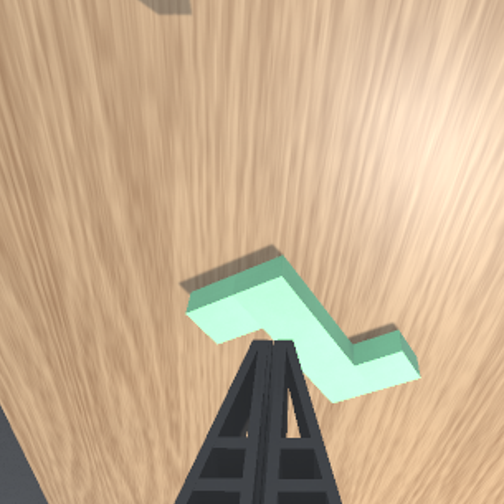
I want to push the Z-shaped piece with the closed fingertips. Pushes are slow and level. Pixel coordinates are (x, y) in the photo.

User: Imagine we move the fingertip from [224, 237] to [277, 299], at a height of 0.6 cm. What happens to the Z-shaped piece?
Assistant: It slides along with almost no turn.
